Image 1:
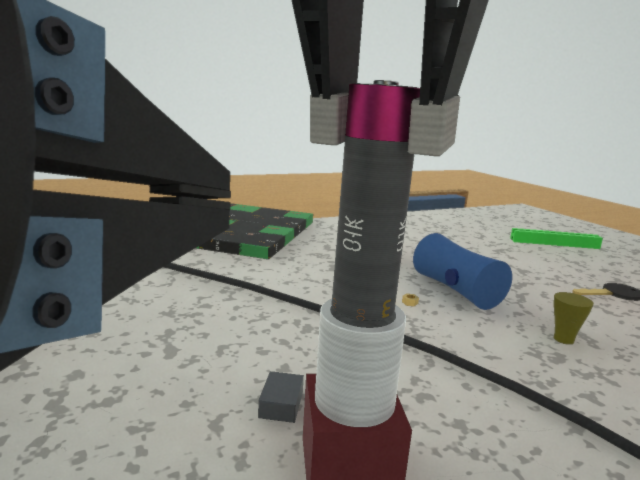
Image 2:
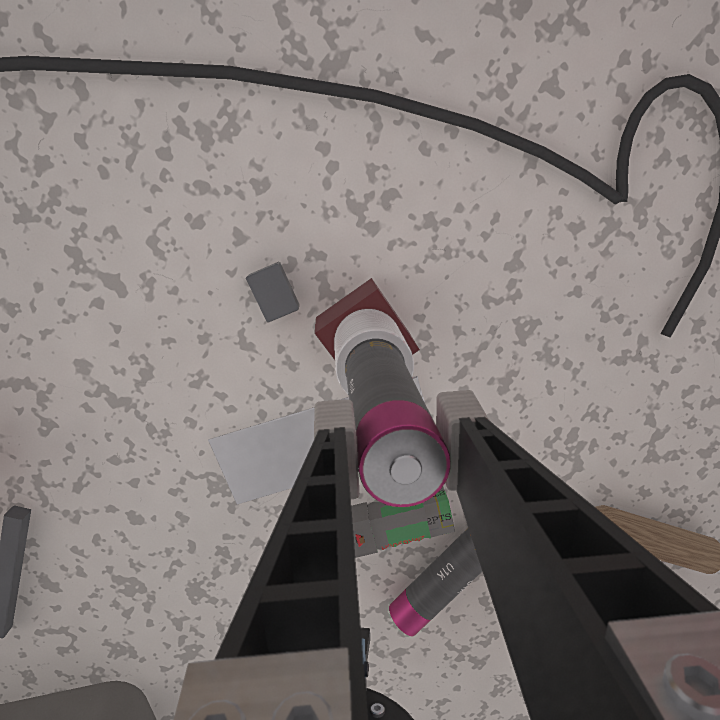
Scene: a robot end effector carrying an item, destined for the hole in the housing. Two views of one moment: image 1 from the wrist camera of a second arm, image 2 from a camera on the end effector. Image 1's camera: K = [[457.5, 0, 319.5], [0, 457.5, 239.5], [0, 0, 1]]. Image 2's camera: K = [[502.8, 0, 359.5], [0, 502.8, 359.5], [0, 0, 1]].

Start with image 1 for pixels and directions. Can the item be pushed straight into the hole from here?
Yes. It's lined up and straight, so slide it straight in.
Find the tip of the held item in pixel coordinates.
[362, 307]
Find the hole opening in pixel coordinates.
[363, 311]
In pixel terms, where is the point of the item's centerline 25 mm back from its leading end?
[370, 235]
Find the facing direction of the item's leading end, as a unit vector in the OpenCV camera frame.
[-0.07, 0.95, 0.30]
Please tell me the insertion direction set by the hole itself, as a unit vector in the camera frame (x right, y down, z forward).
[-0.06, 0.95, 0.30]
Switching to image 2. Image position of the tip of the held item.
[374, 368]
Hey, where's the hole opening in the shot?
[375, 367]
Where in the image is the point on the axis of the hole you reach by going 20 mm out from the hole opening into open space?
[380, 387]
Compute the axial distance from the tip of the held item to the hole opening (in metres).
0.0016
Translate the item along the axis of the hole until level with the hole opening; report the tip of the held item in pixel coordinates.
[374, 367]
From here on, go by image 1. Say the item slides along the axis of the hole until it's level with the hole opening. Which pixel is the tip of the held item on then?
[362, 311]
